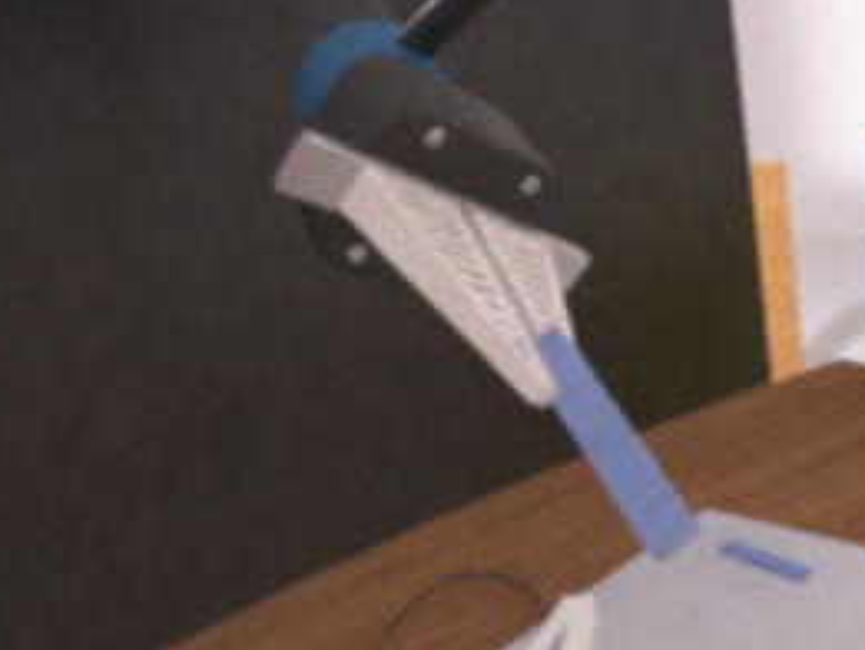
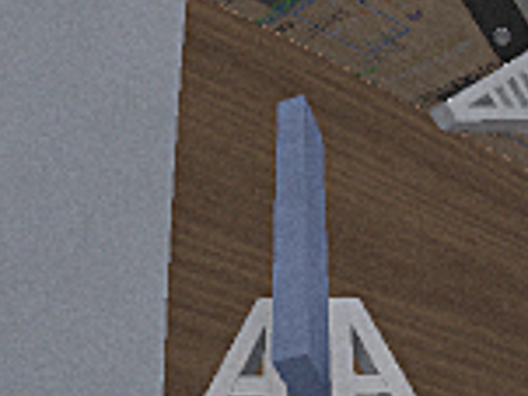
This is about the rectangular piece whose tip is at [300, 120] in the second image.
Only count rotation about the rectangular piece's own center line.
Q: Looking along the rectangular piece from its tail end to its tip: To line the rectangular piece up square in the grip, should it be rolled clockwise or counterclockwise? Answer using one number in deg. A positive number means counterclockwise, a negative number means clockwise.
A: -19
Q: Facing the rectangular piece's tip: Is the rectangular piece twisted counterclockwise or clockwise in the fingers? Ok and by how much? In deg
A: clockwise, 19°
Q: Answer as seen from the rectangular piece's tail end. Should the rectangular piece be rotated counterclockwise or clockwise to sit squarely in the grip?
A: clockwise
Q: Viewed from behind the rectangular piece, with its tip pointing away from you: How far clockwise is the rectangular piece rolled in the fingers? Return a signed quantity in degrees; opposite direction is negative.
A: -19
